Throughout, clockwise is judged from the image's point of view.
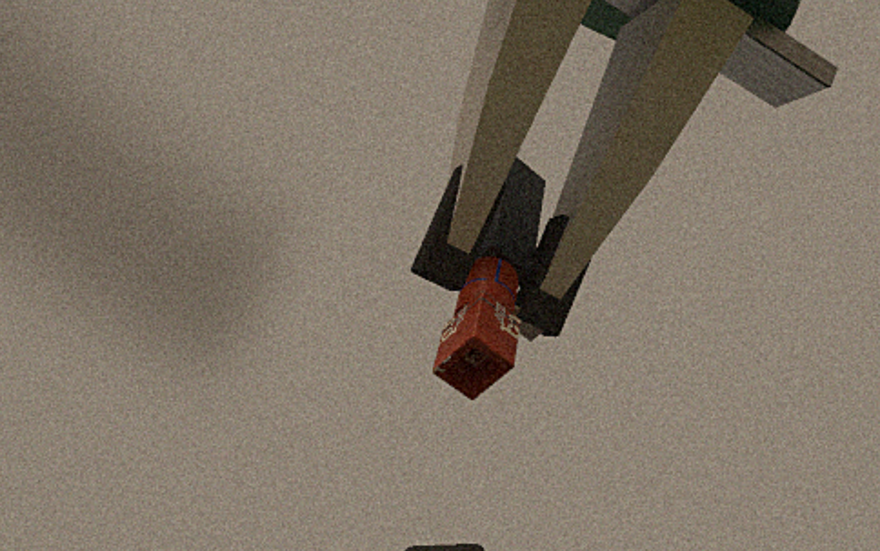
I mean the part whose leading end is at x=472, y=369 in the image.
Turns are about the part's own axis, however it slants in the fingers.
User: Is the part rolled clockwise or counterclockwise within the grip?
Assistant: Clockwise
